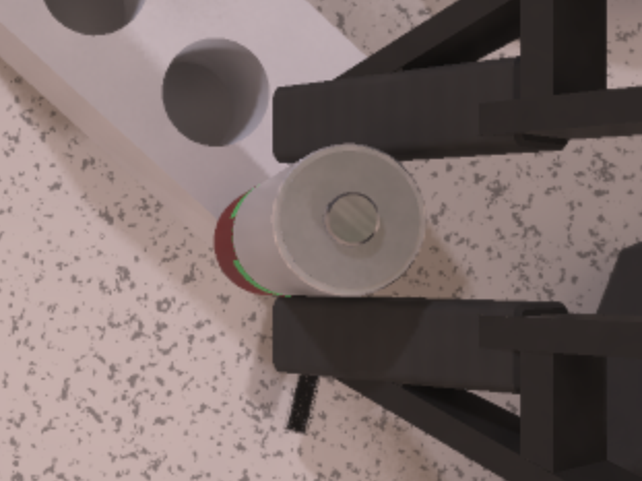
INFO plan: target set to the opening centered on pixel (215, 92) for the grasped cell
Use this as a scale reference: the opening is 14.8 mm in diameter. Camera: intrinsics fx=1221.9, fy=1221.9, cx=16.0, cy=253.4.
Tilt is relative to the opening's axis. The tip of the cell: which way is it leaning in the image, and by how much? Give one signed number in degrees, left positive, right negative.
-7°
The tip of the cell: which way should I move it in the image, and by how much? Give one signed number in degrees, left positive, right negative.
7°
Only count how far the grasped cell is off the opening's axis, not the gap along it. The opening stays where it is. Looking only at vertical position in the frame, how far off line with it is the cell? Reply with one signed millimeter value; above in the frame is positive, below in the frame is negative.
-20 mm
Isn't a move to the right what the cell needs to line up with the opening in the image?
No
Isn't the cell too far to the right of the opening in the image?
Yes
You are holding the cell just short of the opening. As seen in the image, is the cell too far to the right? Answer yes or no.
Yes
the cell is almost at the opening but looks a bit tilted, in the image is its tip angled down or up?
its tip is angled down.
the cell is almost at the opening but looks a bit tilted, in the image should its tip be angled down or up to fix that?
its tip should be angled up.
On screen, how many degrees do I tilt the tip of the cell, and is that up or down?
2°, up
